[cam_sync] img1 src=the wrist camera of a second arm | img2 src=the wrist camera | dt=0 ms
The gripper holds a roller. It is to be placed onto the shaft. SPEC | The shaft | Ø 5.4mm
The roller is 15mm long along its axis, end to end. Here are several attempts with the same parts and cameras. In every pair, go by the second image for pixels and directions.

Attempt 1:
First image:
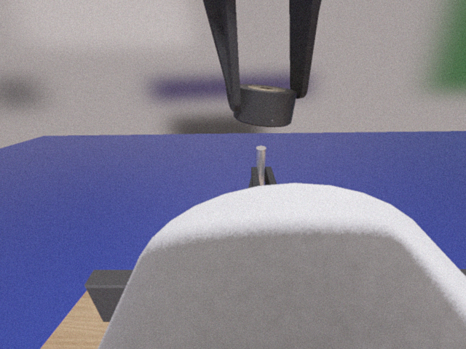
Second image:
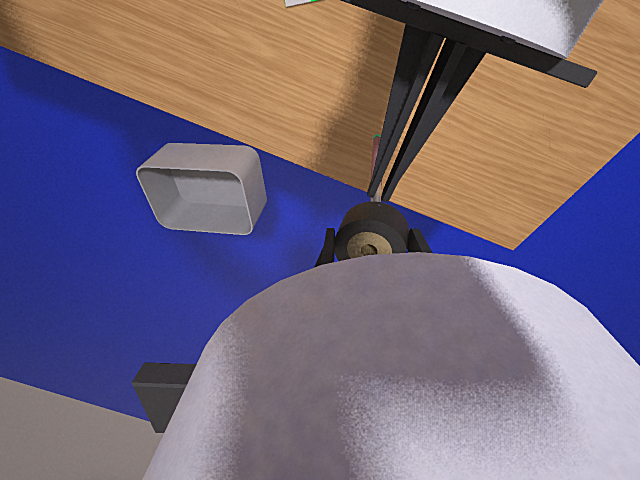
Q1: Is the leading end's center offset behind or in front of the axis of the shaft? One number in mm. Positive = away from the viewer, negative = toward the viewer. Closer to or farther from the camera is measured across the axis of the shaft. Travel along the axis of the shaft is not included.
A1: 0

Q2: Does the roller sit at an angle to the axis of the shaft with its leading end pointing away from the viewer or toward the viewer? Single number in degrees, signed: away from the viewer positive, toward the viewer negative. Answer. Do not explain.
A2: -3

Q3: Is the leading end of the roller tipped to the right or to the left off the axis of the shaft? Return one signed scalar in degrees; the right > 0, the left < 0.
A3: +8

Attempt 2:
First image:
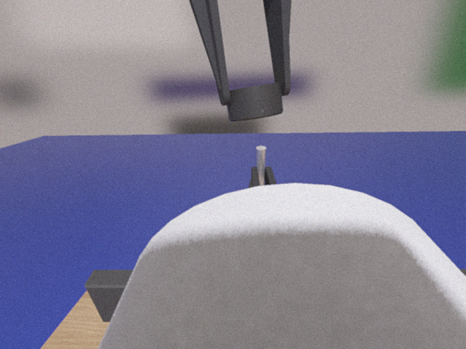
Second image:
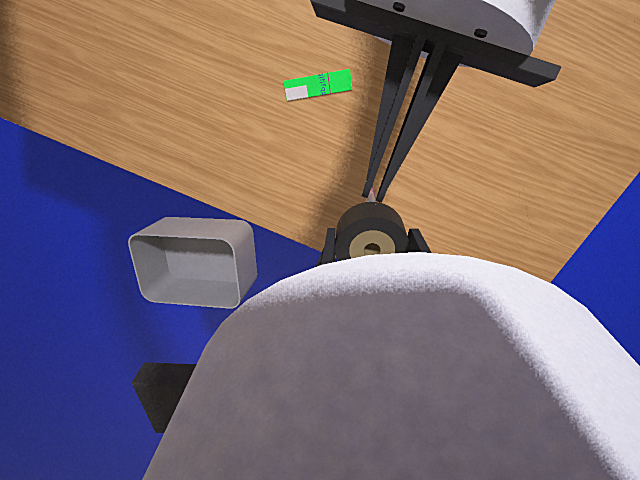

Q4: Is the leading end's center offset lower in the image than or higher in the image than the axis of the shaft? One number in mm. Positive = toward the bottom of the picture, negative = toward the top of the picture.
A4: +10

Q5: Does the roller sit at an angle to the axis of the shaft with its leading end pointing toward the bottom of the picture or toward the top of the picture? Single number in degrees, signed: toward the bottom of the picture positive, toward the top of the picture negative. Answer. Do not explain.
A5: -16

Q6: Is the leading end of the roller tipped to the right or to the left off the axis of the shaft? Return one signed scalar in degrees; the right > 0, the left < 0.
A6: -3
